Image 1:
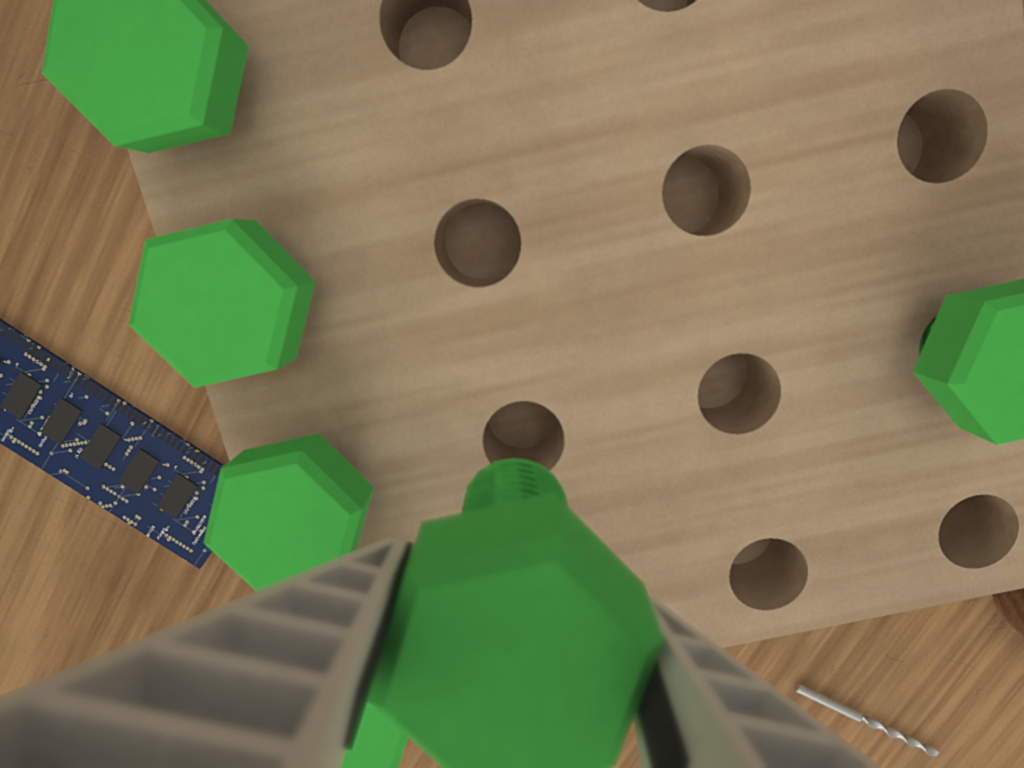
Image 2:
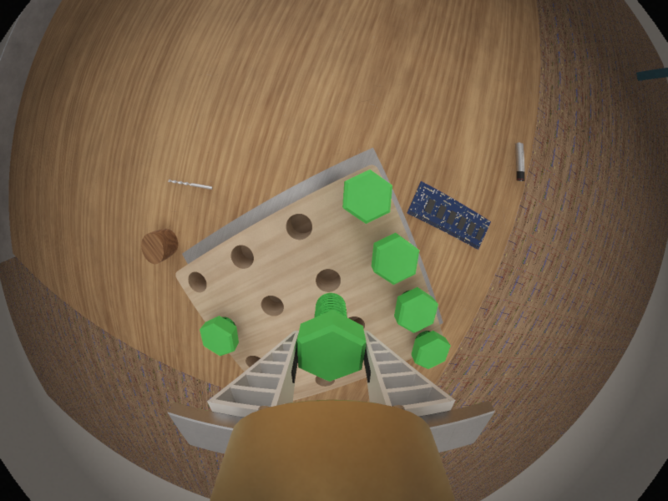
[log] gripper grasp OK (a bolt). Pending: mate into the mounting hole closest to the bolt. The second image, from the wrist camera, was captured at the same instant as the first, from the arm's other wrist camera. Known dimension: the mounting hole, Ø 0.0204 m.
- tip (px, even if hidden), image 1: (515, 505)
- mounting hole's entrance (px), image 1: (523, 440)
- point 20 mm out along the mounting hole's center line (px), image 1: (524, 467)
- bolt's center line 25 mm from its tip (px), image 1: (515, 568)
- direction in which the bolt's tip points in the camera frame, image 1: [0.00, -0.21, 0.98]
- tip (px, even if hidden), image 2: (330, 305)
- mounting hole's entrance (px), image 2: (328, 280)
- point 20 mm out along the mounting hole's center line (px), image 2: (328, 291)
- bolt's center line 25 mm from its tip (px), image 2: (330, 326)
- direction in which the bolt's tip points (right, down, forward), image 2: [-0.01, -0.27, 0.96]
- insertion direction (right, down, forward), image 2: [-0.01, -0.27, 0.96]
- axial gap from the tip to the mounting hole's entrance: 42.5 mm
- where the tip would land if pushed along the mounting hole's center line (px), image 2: (330, 280)
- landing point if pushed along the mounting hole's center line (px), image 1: (515, 439)

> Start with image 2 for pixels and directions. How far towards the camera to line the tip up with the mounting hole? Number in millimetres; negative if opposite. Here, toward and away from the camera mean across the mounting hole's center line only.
-0.2

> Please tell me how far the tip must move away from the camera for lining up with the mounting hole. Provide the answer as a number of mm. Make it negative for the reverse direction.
0.2
